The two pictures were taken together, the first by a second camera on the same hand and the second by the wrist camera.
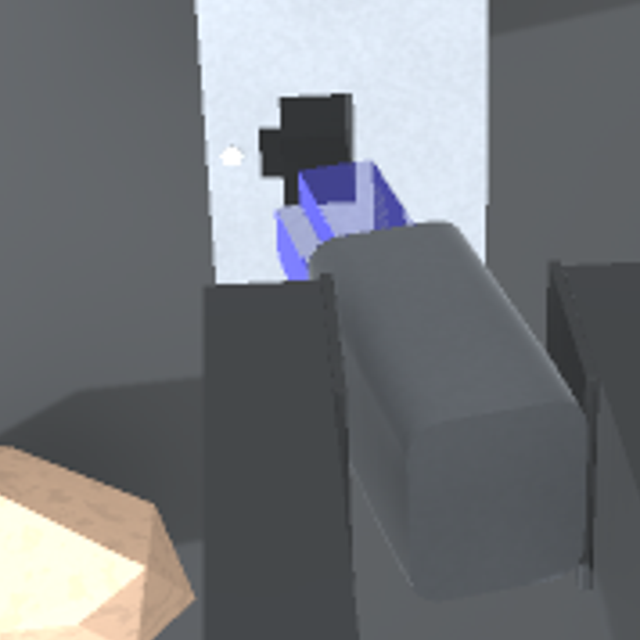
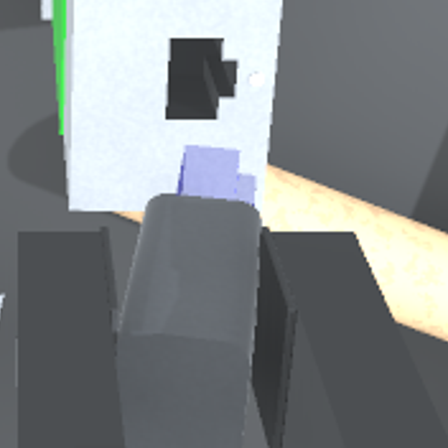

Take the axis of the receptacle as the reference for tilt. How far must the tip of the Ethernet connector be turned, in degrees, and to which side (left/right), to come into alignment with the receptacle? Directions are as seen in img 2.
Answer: 11.4 degrees, left
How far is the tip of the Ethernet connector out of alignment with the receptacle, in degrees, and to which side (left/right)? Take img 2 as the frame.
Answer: 11.4 degrees, right
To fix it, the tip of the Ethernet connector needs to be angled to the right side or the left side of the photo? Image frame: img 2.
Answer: It needs to be angled to the left side.
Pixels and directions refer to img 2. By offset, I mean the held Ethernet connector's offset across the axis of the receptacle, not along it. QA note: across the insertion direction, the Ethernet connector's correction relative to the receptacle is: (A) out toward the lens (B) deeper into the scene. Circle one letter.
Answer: A
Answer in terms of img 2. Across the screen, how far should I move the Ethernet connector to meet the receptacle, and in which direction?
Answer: 1.9 mm to the right
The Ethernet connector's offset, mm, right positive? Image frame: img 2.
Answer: -1.9 mm
